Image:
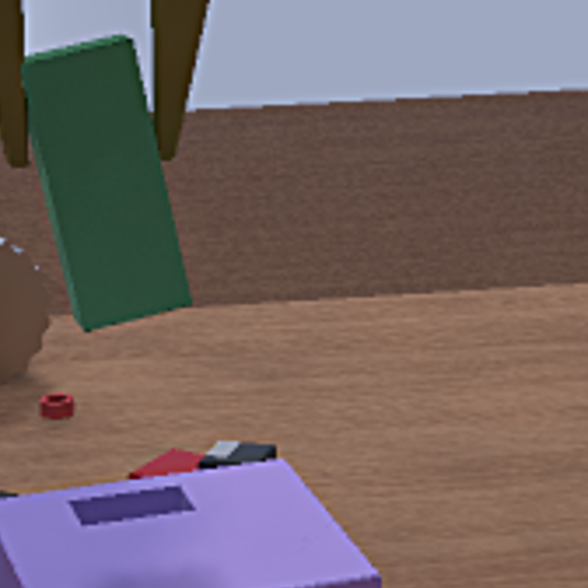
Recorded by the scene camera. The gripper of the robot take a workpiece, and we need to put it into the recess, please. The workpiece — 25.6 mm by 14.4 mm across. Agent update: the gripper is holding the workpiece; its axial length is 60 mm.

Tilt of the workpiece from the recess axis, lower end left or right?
right

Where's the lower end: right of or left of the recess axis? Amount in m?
0.0039 m right

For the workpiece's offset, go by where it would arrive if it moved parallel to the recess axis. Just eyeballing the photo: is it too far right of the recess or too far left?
It's too far right.

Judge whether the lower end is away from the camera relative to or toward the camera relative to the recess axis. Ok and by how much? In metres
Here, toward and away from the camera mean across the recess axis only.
Can't tell exactly from this view: somewhere between 0.0090 m toward and 0.0010 m away. I'd look again from closer, or from another side.

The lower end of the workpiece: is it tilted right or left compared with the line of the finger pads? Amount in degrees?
11° right

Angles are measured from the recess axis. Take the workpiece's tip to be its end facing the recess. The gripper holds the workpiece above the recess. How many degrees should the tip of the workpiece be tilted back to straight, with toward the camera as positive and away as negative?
-5°

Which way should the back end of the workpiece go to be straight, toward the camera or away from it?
Toward the camera, by 5°.

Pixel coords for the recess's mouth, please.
(131, 505)

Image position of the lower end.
(133, 313)

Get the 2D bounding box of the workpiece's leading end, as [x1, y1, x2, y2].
[74, 294, 193, 333]

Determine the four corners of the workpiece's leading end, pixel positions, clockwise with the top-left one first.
(74, 321), (180, 294), (193, 305), (84, 333)

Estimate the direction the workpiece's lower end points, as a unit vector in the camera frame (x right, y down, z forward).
[0.19, 0.89, 0.41]

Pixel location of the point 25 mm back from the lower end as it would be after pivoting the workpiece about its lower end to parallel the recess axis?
(125, 206)

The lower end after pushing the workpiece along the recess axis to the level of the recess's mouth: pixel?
(148, 513)
